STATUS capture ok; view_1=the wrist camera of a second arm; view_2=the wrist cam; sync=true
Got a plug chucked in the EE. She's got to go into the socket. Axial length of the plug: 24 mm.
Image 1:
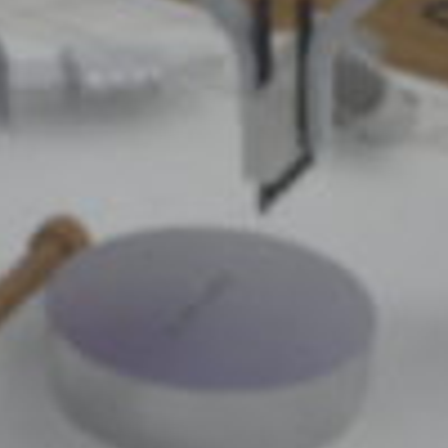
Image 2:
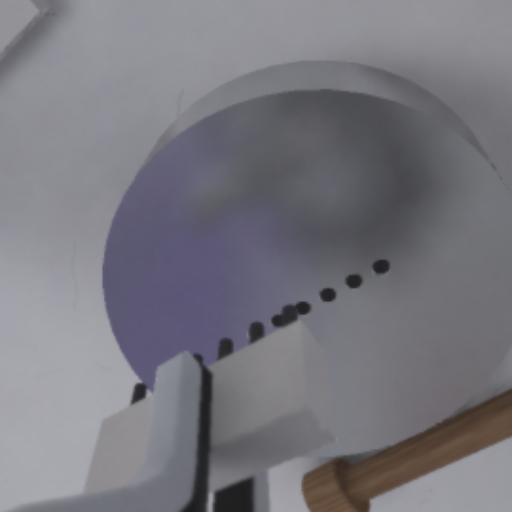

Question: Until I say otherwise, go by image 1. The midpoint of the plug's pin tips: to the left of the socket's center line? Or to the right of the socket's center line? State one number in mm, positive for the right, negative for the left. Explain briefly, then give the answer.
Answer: Leading end at (287, 188), socket at (200, 301)
Gap along the axis ≈ 27.9 mm
Pushed straight in, it lands at (276, 303)
Its miss has a component of 75.7 px to the right
Scale that way ≈ 4.58 px/mm
Offset = 75.7 / 4.58 = 16.5 mm
=> +16.5

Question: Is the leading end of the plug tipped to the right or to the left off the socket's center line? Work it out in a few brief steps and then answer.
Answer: Leading end at (287, 188)
20 mm back along its center line: (288, 97)
If it were straight, that would be at (296, 97)
The difference has a component of 8.3 px to the left
At about 5.08 px/mm, that's 8.3 / 5.08 = 1.6 mm
Its rear end leans asin(1.6 / 20) = 5° that way, so its leading end points to the right
=> right

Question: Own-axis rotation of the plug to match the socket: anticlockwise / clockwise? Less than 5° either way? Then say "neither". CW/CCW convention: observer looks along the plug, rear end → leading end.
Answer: neither
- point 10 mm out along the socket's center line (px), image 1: (203, 261)
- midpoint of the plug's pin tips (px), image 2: (211, 351)
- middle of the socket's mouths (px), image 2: (315, 302)
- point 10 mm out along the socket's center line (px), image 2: (315, 333)
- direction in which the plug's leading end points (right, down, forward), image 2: [0.09, -0.61, 0.79]
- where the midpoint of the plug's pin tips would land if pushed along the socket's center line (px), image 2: (231, 260)
